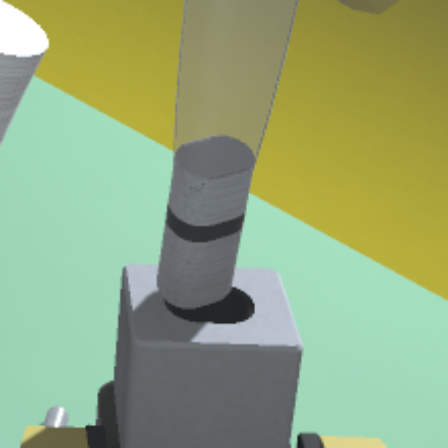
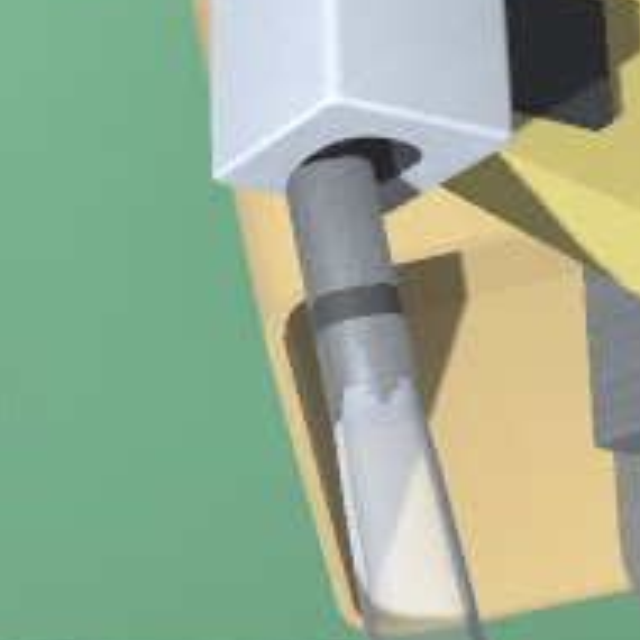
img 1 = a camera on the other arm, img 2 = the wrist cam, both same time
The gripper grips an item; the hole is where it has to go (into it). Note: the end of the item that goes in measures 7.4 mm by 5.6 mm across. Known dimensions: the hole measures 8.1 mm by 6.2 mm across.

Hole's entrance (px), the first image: [209, 302]
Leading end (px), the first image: [193, 286]
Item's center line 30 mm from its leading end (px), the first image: [235, 32]
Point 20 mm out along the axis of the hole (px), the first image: [228, 118]
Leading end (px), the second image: [326, 175]
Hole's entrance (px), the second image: [359, 162]
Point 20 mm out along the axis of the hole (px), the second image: [370, 460]
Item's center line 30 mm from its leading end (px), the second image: [423, 634]
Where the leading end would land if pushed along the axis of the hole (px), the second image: [326, 165]
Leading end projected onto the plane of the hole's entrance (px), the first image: [192, 292]

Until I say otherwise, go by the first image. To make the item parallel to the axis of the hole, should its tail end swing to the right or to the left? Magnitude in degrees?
Left, 2.8 degrees

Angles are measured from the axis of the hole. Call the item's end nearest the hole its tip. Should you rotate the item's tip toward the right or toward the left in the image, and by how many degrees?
Toward the right, 2.8°

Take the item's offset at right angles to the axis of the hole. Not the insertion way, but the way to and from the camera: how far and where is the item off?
1.4 mm too far from the camera

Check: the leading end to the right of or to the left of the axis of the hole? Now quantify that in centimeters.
Left, 0.17 cm

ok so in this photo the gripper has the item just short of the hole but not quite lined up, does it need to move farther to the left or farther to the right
farther to the right

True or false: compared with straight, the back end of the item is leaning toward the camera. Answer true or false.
true

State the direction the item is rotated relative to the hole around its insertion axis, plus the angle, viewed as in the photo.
counterclockwise, 25.7°

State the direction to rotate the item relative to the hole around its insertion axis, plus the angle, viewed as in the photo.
clockwise, 25.7°

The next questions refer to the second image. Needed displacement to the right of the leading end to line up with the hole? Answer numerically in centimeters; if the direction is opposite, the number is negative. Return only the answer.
0.22

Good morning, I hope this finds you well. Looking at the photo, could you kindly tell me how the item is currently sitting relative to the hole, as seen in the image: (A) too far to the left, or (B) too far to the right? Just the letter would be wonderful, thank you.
A
